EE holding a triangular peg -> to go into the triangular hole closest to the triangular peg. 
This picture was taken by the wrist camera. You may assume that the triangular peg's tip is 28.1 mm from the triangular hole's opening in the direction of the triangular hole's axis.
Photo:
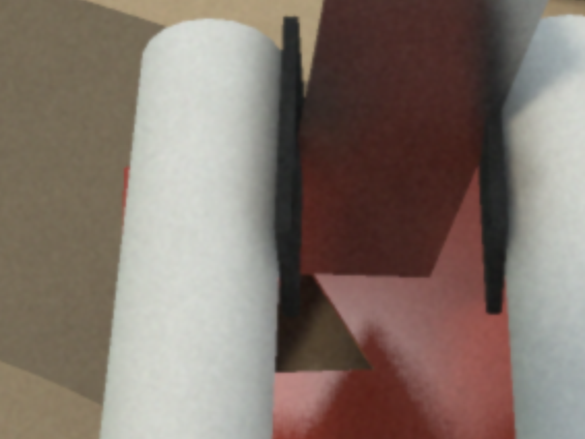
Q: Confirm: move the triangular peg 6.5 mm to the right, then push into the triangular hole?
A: Not yet. That move goes the wrong way. Tilt the triangular peg's tail end 7 degrees to the left, pivoting on its lower end. Shift the triangular peg 6.5 mm to the left. Then push it straight in.
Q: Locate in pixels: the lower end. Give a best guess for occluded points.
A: (351, 234)
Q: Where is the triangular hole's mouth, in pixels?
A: (298, 330)
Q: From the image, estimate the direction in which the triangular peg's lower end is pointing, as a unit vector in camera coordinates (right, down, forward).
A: [-0.14, 0.41, 0.90]
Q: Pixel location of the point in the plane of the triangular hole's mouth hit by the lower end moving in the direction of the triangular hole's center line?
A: (357, 325)
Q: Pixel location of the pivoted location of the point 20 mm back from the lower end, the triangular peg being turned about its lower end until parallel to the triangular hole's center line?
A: (345, 151)
